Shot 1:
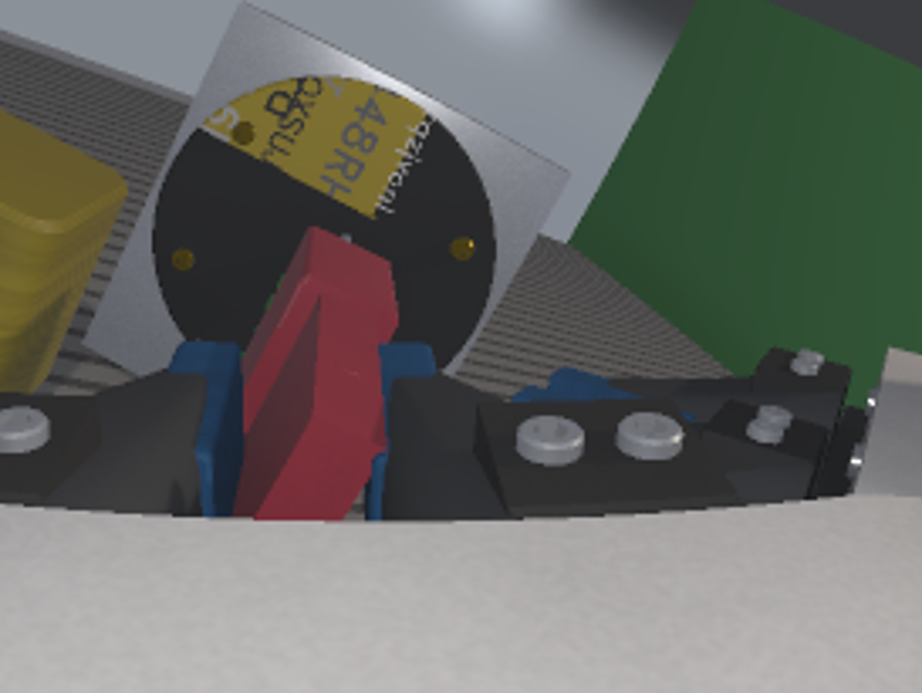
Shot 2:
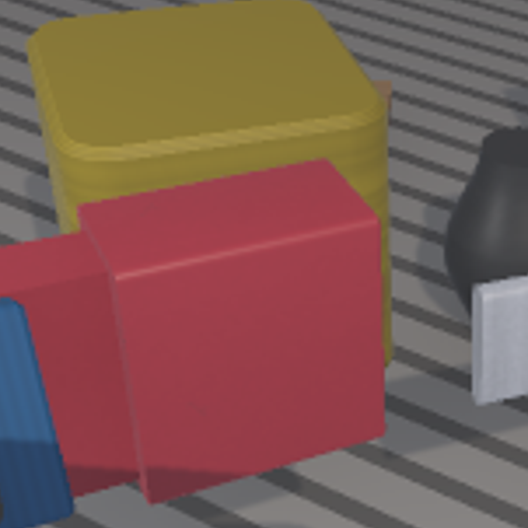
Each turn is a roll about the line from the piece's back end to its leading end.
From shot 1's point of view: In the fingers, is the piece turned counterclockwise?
No
